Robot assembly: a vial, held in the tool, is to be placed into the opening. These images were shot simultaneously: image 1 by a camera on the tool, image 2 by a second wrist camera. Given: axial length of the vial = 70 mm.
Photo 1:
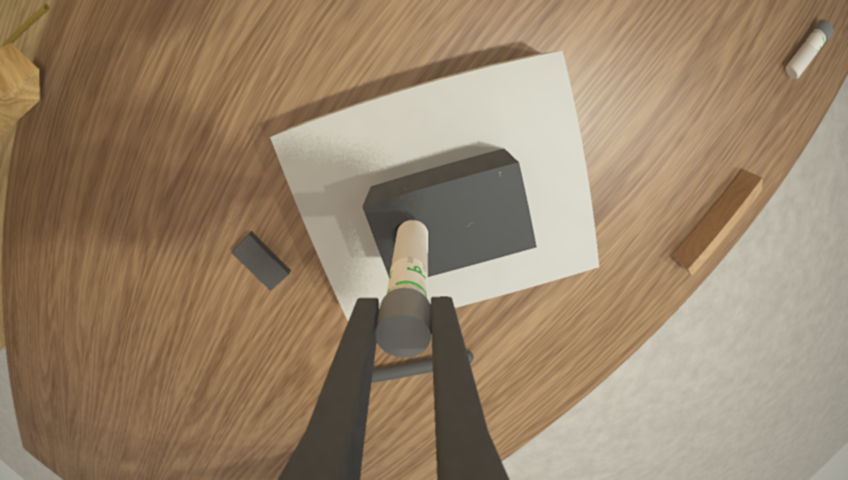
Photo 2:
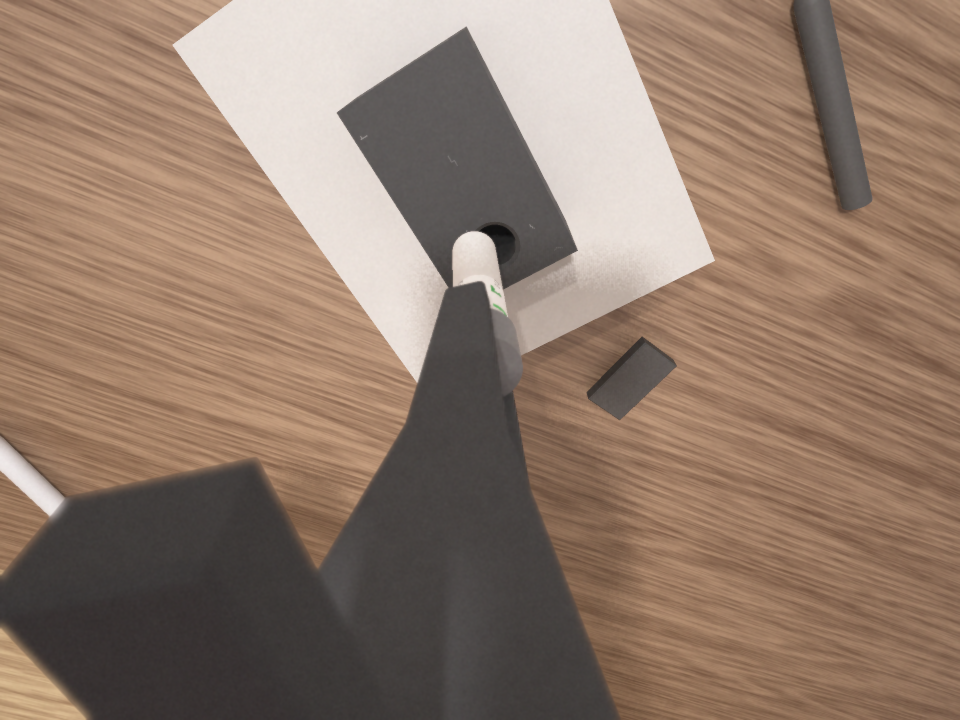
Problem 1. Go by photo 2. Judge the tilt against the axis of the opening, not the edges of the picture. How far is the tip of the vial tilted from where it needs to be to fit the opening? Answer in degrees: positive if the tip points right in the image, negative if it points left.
-2°
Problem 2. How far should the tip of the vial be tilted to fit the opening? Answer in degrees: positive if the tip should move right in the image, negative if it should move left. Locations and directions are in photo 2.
+2°
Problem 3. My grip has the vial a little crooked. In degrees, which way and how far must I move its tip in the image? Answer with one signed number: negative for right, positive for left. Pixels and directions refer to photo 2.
-2°
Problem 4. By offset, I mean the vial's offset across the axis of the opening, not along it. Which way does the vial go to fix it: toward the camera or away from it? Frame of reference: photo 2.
Away from the camera, 2 mm.
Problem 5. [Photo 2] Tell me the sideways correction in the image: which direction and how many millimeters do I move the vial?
Right, 6 mm
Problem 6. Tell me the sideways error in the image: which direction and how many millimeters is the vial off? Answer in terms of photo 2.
Left, 6 mm
